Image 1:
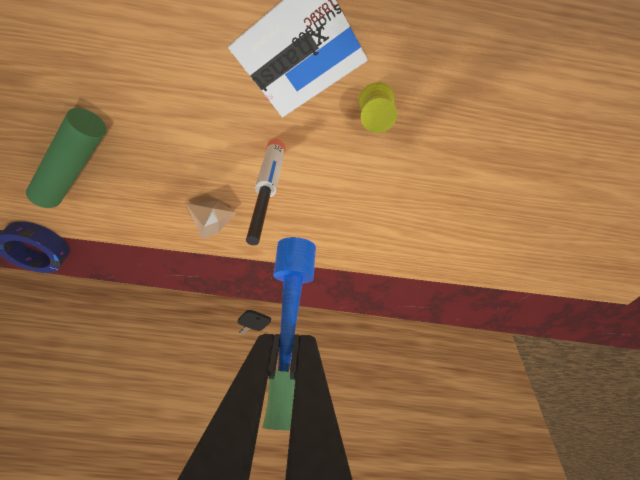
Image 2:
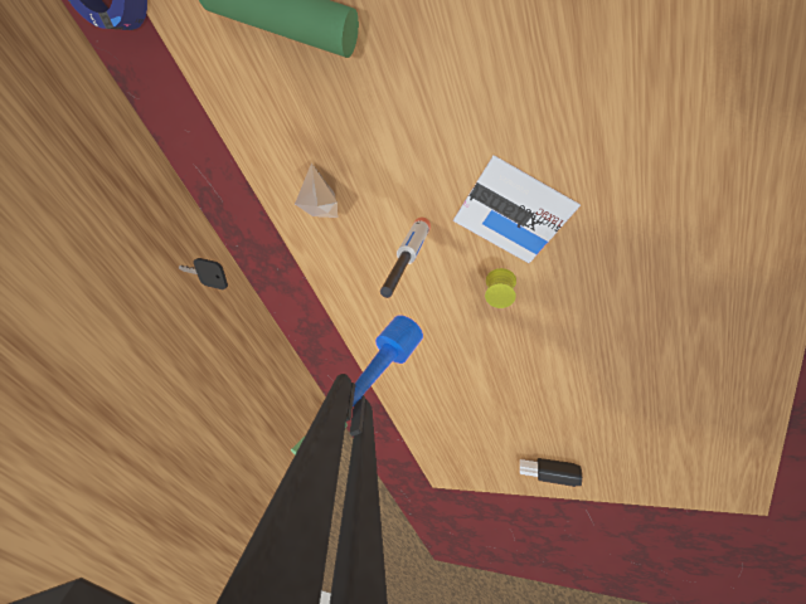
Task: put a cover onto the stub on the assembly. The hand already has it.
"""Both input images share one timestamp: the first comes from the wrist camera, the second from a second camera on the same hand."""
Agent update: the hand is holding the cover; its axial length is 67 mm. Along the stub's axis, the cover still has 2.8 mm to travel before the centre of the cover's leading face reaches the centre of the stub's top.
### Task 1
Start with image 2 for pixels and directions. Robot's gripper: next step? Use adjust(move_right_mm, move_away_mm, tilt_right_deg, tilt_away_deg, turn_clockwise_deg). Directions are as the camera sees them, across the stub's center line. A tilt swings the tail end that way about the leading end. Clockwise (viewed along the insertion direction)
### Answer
adjust(-15.5, -11.3, 14, -15, 0)
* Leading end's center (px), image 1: x=296, y=245
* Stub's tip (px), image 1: x=252, y=240
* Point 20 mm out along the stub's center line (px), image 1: x=243, y=278
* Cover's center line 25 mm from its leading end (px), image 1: x=290, y=304
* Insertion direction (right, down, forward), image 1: [0.04, -0.72, 0.70]
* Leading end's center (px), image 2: x=408, y=328
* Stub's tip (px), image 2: x=386, y=292
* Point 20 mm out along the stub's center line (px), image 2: x=370, y=320
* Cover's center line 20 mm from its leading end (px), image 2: x=382, y=359
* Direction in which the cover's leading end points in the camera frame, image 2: [0.56, -0.60, 0.57]
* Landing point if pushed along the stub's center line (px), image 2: x=409, y=324
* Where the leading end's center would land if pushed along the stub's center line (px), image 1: x=297, y=240

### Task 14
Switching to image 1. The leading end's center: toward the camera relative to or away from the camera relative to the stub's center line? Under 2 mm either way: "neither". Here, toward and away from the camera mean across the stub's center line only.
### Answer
Toward

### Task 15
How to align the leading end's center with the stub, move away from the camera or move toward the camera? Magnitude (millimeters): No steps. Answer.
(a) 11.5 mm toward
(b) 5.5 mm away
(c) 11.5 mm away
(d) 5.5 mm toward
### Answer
b

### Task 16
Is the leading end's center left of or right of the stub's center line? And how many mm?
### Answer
18.3 mm right

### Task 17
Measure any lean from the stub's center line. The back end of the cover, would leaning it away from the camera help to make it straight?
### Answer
No
